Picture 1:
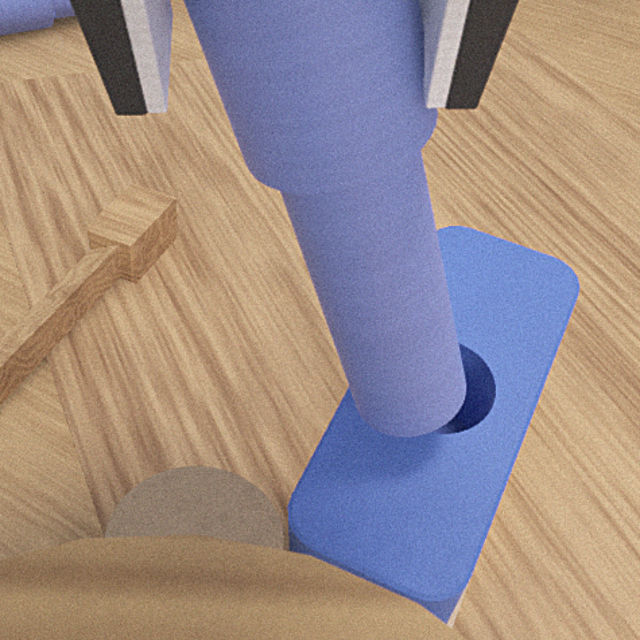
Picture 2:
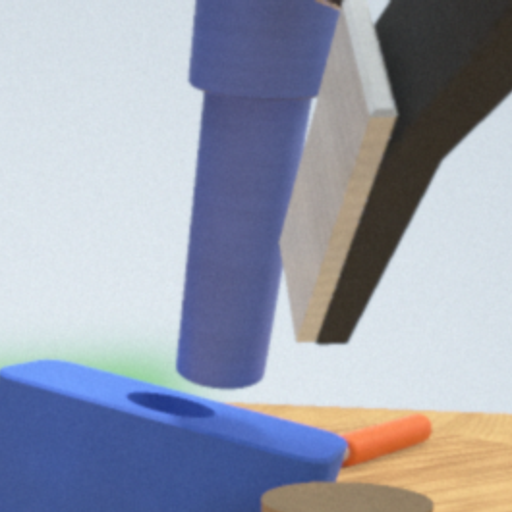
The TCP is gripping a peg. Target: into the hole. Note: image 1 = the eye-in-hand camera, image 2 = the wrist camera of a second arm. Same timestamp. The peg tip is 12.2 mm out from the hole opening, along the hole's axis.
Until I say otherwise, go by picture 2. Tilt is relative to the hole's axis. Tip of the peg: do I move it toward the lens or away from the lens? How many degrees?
Toward the lens, 16°
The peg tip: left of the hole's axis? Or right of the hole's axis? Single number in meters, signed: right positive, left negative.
0.0099
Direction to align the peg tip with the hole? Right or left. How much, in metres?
0.0099 m left
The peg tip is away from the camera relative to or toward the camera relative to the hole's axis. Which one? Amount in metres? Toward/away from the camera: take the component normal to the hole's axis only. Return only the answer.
0.0067 m toward
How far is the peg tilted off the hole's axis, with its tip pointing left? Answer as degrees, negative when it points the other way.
-6
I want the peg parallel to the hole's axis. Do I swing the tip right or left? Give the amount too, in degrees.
6° left
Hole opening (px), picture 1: [440, 384]
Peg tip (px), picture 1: [409, 390]
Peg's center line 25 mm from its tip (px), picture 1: [385, 303]
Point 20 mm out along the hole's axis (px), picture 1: [454, 331]
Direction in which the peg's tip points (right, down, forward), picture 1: [0.26, 0.66, 0.71]
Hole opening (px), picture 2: [170, 404]
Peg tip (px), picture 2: [220, 369]
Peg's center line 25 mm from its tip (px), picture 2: [234, 266]
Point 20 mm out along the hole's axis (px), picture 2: [188, 325]
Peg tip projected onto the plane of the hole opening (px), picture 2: [208, 417]
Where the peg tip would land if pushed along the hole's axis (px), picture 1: [403, 420]
